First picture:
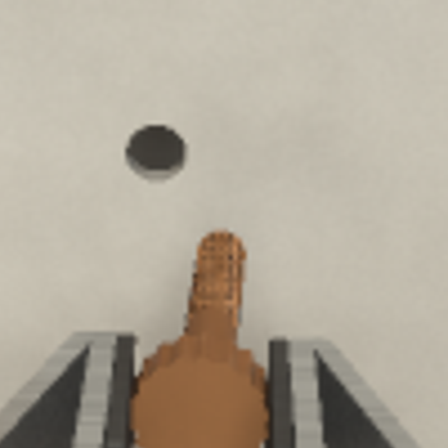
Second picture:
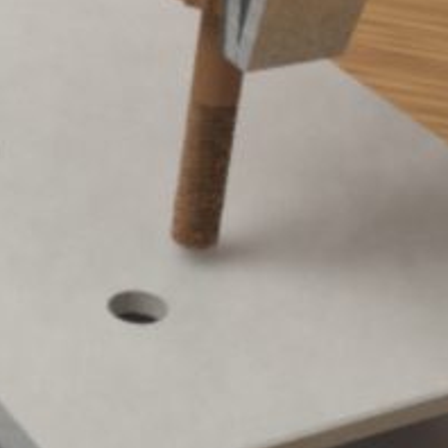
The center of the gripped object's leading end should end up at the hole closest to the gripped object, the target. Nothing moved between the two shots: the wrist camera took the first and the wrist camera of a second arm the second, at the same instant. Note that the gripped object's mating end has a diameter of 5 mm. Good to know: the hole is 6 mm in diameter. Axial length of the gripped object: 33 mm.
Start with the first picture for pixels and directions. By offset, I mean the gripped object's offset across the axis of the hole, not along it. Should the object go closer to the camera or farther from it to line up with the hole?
Closer
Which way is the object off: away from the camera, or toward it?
away
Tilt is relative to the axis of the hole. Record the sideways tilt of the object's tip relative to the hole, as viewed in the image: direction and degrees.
Right, 3°
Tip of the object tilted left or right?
Right
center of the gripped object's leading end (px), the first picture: (221, 251)
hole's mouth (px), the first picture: (156, 153)
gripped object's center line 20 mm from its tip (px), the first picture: (209, 345)
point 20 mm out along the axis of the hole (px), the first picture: (148, 236)
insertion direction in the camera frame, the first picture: [0.00, -0.47, 0.88]
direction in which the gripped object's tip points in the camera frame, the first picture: [0.06, -0.47, 0.88]
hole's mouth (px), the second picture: (138, 307)
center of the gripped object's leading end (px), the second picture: (194, 237)
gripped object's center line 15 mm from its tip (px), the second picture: (212, 113)
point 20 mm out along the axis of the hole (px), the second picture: (154, 132)
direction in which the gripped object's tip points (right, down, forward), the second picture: [0.01, 0.83, 0.56]
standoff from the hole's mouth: 2.2 mm
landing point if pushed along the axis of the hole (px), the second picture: (192, 255)
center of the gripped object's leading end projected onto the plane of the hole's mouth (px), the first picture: (221, 242)
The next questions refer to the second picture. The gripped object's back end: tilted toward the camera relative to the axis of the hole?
yes
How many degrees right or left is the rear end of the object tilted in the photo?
2° right.
